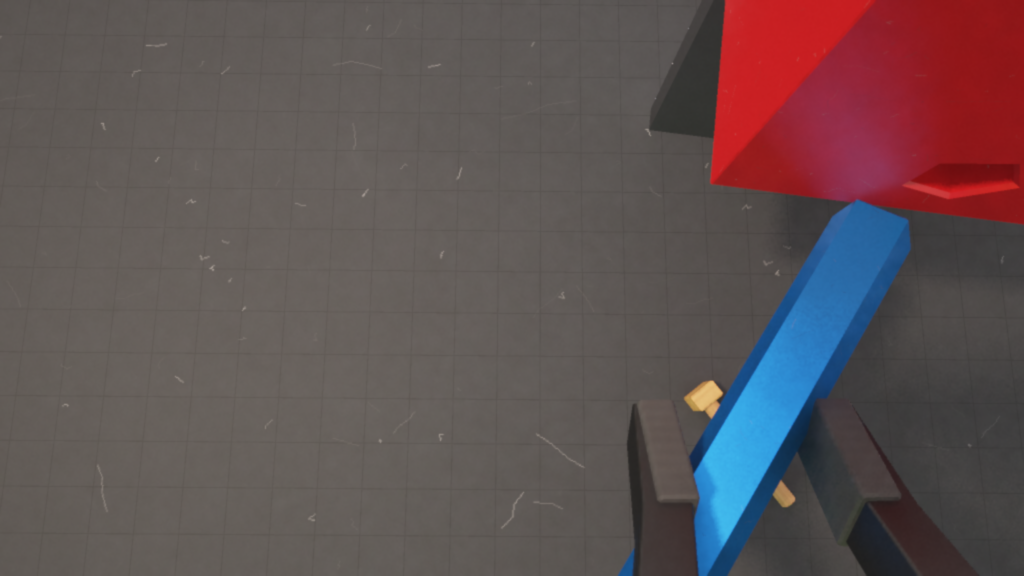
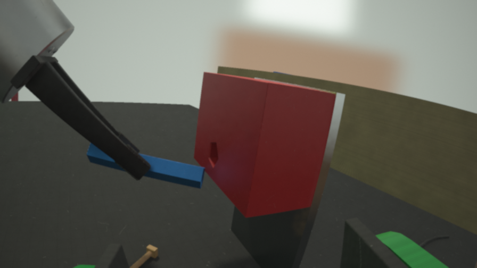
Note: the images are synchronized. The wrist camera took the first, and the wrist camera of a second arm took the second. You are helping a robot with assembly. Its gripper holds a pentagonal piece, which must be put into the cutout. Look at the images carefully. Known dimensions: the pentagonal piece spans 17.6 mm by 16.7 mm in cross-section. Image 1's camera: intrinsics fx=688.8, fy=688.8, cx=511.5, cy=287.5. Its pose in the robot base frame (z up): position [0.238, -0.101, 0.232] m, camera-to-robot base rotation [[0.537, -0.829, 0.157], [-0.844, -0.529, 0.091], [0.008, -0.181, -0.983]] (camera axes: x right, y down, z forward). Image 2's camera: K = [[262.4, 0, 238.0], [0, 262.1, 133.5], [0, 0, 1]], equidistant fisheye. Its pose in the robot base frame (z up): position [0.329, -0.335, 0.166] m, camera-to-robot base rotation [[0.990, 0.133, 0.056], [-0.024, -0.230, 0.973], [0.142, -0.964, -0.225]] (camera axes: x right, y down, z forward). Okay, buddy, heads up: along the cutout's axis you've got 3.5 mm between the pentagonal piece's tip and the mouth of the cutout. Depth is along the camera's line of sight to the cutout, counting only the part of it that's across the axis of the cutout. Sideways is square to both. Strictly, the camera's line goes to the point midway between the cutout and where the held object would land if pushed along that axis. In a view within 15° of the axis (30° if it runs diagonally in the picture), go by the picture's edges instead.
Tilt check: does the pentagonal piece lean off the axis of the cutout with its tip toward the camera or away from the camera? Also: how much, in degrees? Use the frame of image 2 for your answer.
24° toward
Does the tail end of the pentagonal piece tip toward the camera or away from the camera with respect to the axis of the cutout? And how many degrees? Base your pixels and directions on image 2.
24° away
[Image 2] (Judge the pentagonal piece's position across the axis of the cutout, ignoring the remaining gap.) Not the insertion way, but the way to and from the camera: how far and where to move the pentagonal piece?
14 mm closer to the camera
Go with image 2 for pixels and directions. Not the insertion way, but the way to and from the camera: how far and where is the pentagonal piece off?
14 mm too far from the camera
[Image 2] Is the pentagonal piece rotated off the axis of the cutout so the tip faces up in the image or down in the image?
down
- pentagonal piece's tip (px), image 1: (874, 224)
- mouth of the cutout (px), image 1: (964, 180)
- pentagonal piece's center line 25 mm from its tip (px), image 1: (822, 315)
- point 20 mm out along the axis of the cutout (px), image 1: (963, 281)
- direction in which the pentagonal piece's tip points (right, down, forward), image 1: [0.56, -0.80, 0.21]
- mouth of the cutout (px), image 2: (213, 153)
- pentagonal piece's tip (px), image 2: (203, 177)
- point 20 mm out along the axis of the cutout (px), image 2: (187, 154)
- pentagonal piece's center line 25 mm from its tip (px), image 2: (172, 170)
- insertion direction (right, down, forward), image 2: [0.89, 0.02, 0.46]
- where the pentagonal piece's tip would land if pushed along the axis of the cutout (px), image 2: (207, 177)
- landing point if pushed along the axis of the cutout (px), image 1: (875, 209)
